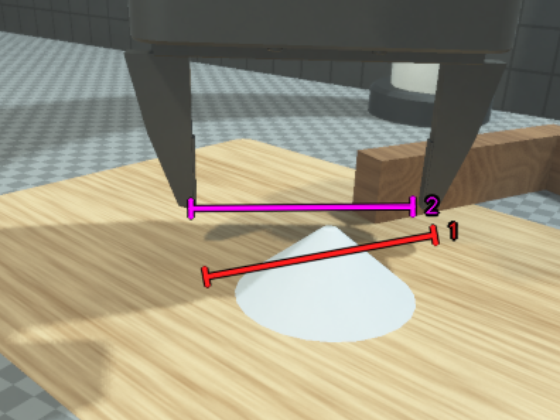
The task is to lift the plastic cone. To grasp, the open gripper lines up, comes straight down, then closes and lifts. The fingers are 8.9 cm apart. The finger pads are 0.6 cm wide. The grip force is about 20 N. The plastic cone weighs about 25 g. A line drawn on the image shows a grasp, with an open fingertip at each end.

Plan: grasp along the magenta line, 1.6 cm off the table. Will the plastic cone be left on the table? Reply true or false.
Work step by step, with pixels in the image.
Open fingertips: (190, 208) and (412, 206)
Way in: clear.
Between the pads: nothing. They close 2.6 cm to the side of it.
Answer: true
